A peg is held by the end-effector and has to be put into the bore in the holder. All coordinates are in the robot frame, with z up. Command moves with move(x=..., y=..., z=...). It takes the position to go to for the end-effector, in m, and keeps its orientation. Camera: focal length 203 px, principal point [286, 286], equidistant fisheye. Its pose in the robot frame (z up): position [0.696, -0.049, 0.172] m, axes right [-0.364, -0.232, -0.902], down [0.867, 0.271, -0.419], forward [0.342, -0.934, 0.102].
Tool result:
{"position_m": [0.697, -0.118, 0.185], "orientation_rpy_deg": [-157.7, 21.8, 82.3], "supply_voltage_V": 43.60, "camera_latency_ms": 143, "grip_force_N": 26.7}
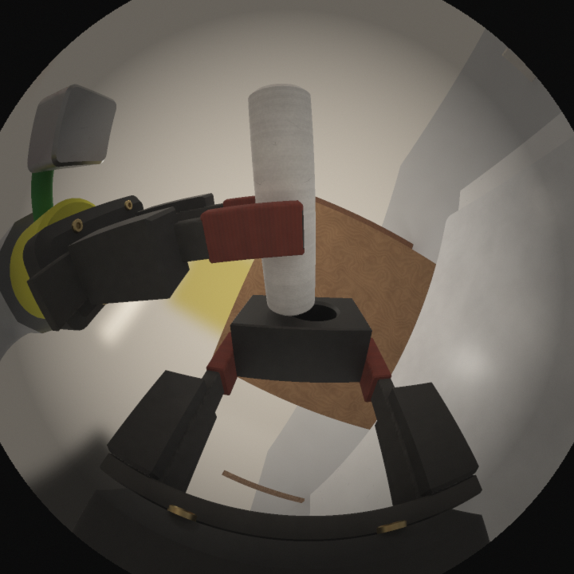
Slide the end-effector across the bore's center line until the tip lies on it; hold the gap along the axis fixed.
move(x=0.694, y=-0.121, z=0.176)
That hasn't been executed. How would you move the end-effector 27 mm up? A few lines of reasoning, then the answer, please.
Now at [0.697, -0.118, 0.185]
Move by [0.000, 0.000, 0.027]
x: 0.697 + 0.000 = 0.697
y: -0.118 + 0.000 = -0.118
z: 0.185 + 0.027 = 0.212
Answer: move(x=0.697, y=-0.118, z=0.212)
